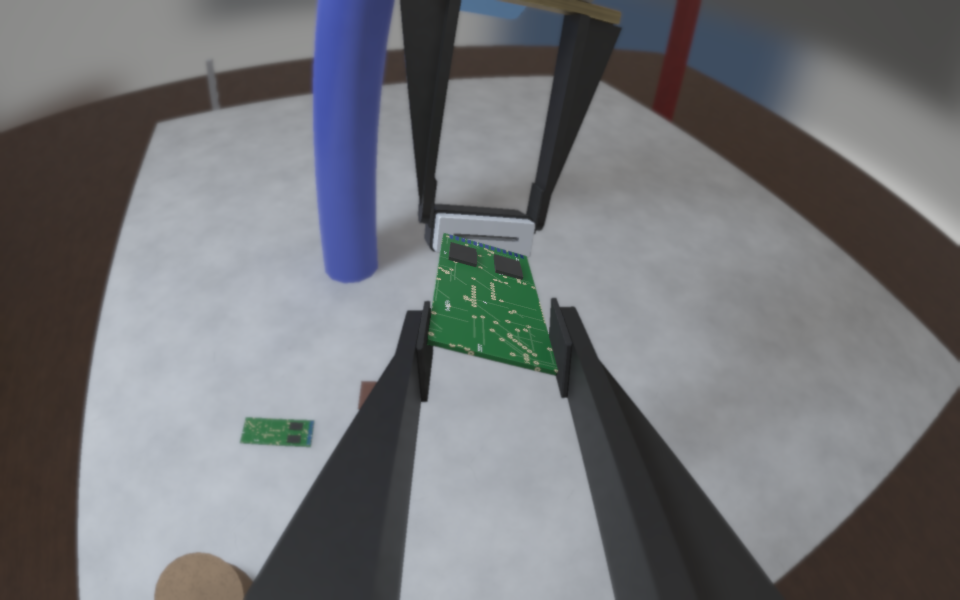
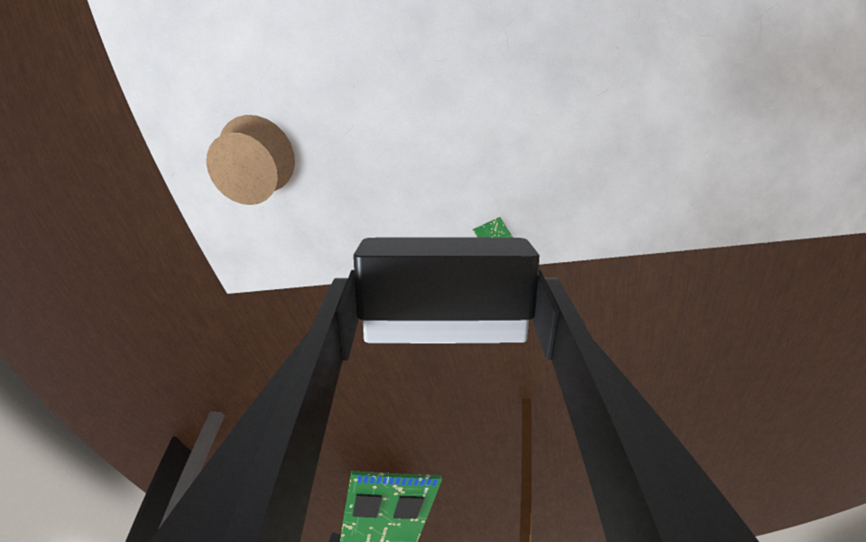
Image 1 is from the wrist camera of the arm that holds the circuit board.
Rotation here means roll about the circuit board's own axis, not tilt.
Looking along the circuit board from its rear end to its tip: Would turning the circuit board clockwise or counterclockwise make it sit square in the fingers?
counterclockwise
